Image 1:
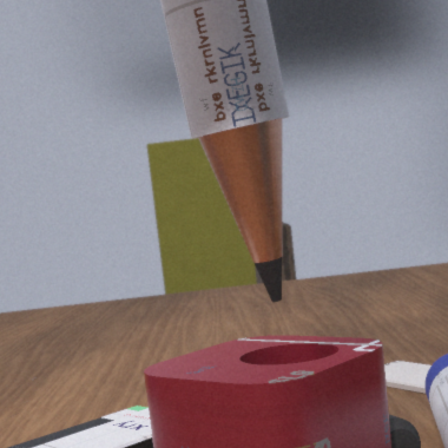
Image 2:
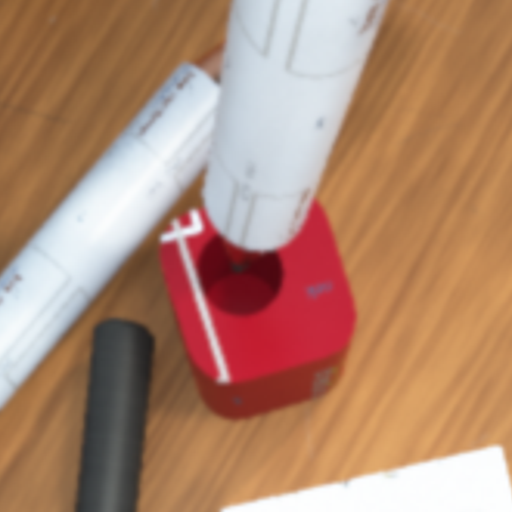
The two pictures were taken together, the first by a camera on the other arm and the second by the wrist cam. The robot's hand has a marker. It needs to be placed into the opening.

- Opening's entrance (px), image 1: (288, 353)
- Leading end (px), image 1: (276, 300)
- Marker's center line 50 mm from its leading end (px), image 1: (220, 34)
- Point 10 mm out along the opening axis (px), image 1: (283, 301)
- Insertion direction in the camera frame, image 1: [0.11, 0.98, 0.14]
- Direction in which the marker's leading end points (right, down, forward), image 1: [0.21, 0.96, 0.20]
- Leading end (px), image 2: (237, 267)
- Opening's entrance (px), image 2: (239, 272)
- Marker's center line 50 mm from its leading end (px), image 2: (267, 152)
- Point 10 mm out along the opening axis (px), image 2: (238, 254)
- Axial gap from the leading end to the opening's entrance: 10 mm
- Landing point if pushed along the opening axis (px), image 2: (238, 285)
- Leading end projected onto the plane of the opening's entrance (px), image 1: (282, 351)

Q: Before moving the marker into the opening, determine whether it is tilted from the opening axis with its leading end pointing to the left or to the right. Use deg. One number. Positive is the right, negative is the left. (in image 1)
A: 6

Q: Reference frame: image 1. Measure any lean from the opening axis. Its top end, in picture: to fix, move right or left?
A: right

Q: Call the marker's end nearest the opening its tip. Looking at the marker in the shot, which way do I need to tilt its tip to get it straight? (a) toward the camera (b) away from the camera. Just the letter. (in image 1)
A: a

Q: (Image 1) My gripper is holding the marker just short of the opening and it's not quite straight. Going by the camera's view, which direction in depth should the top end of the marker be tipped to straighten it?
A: Away from the camera

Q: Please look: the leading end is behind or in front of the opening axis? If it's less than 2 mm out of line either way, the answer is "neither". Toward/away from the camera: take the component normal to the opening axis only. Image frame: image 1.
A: Behind

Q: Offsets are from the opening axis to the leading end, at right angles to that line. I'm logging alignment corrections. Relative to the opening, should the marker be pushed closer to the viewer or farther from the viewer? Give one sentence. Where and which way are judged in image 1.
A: It should be pushed closer to the viewer.
